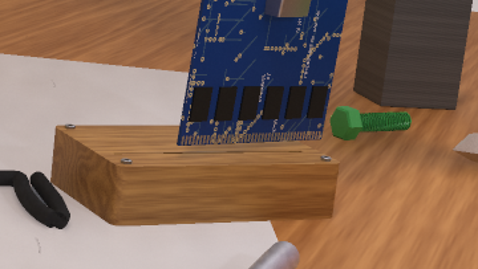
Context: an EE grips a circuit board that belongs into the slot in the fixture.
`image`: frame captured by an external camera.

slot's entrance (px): (210, 152)
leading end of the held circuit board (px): (252, 142)
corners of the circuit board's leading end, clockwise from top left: (180, 144), (315, 138), (318, 139), (182, 145)
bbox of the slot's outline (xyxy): [115, 150, 299, 153]
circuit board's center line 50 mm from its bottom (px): (274, 23)
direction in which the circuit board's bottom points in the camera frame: [-0.18, 0.96, 0.22]
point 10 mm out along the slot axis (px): (213, 128)
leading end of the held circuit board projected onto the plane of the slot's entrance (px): (251, 150)
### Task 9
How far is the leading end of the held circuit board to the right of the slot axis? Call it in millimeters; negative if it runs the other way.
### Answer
16.4
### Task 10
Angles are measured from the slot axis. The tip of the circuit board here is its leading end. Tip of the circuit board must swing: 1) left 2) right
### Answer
2
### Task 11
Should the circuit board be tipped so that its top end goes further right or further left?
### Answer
left
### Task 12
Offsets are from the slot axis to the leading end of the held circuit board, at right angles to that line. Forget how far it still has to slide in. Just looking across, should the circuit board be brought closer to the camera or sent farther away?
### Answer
closer
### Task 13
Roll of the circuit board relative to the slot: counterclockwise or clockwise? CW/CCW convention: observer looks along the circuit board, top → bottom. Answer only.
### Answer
counterclockwise
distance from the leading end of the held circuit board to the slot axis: 20.2 mm
